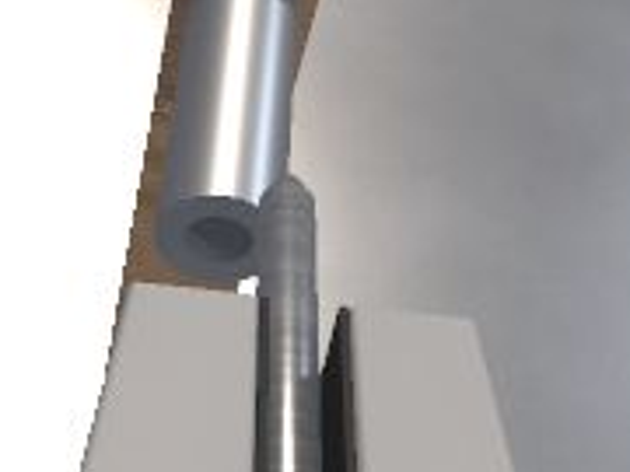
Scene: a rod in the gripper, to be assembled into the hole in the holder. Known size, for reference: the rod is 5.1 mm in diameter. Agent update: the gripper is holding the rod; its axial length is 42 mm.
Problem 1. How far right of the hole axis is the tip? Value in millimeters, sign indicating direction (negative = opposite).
6.0
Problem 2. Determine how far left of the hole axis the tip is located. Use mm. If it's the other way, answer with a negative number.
-6.0
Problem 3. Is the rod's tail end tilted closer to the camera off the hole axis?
Yes
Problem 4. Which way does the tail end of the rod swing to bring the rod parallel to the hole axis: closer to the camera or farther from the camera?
Farther
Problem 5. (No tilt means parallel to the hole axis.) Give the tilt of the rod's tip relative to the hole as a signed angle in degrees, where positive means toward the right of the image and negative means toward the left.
-1.8°
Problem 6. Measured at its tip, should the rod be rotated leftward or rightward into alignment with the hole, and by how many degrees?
Rightward, 1.8°
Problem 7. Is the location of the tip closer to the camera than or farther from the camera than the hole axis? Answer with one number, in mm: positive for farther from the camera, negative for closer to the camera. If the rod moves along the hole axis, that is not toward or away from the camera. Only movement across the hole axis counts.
-11.4
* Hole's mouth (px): [218, 240]
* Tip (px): [287, 181]
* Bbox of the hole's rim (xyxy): [184, 216, 253, 262]
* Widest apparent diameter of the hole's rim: 69 px
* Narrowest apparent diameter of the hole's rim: 45 px
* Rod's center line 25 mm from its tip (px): [286, 401]
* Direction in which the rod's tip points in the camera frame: [0.00, -0.58, 0.81]
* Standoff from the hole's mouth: 2.1 mm
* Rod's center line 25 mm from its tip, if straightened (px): [273, 418]
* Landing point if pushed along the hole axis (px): [288, 164]
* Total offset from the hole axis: 12.8 mm
